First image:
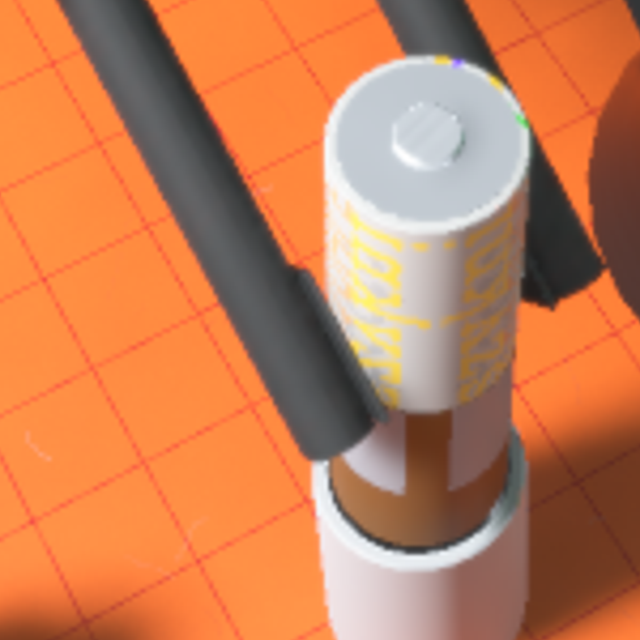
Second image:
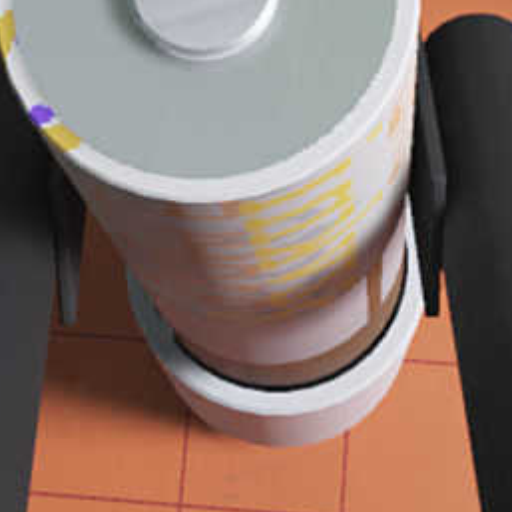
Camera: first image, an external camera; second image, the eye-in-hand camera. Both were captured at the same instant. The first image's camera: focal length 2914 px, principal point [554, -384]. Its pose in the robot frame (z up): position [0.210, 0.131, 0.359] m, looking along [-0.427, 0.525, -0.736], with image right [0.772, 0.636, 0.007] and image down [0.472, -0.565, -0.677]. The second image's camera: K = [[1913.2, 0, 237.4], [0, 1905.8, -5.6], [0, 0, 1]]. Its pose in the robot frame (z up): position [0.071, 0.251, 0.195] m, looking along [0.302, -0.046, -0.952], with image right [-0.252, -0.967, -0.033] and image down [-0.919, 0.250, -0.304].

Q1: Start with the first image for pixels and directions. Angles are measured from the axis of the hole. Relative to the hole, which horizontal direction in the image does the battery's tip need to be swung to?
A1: Right
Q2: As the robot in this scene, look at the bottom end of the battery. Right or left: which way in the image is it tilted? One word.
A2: left
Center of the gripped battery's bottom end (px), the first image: [419, 464]
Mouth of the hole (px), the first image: [419, 466]
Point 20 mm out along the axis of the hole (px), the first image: [414, 385]
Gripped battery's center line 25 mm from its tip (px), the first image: [422, 360]
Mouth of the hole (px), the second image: [277, 260]
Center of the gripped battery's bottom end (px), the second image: [277, 259]
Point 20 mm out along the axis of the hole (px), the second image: [273, 213]
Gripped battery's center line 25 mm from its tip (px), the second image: [259, 193]
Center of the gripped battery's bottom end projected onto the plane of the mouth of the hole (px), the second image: [277, 260]
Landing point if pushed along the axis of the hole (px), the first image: [419, 466]
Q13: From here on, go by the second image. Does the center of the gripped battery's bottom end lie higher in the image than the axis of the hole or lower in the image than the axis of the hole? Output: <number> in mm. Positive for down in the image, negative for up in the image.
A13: 0.0
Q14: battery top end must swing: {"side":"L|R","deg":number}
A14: {"side":"R","deg":2}
